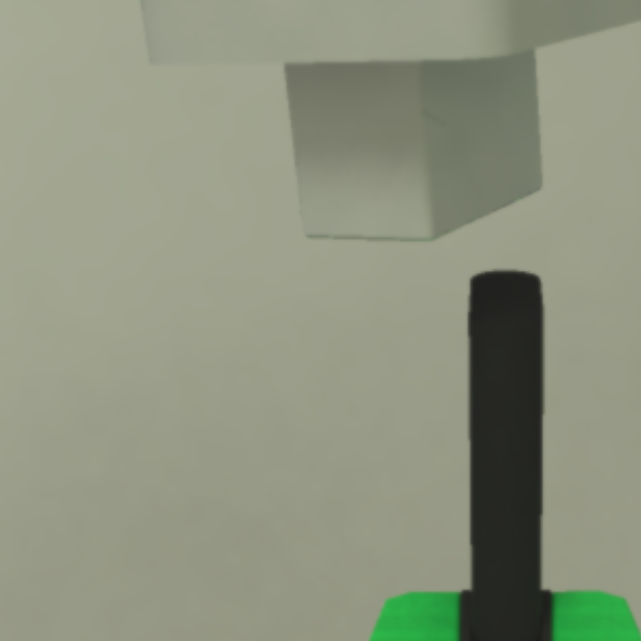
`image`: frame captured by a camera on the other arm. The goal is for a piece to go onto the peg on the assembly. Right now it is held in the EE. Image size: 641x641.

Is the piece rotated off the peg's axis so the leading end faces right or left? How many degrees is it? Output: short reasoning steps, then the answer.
Leading end at (429, 212)
10 mm back along its center line: (419, 83)
If it were straight, that would be at (427, 83)
The difference has a component of 8.3 px left
At about 13.02 px/mm, that's 8.3 / 13.02 = 0.6 mm
Its tail end leans asin(0.6 / 10) = 3° that way, so its leading end points right
Final answer: right, 3°

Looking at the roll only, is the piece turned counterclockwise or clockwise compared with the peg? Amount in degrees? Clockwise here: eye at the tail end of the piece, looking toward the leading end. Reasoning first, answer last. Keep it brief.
Across its leading end, its midline runs from (368, 210) to (493, 213)
Matched to the peg, that would run from (360, 216) to (499, 207)
So it's rolled about 24° clockwise
Final answer: clockwise, 24°

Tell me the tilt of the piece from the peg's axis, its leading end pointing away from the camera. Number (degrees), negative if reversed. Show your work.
Leading end at (429, 212)
10 mm back along its center line: (419, 83)
If it were straight, that would be at (427, 83)
The difference has a component of 1.0 px away from the camera
At about 2.05 px/mm, that's 1.0 / 2.05 = 0.5 mm
Its tail end leans asin(0.5 / 10) = 3° that way, so its leading end points towards the camera
Final answer: -3

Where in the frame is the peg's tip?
(505, 296)

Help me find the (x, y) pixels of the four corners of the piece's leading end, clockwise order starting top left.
(299, 238), (428, 186), (546, 188), (431, 242)

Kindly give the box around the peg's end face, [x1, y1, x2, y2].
[468, 270, 543, 326]

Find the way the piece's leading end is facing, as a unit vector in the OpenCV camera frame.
[0.06, 0.93, 0.36]

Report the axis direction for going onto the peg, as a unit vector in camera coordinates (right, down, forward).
[-0.01, 0.92, 0.40]

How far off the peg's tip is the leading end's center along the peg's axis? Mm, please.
7.0 mm

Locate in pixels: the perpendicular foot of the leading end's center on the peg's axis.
(505, 212)

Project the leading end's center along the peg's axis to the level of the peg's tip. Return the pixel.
(431, 296)
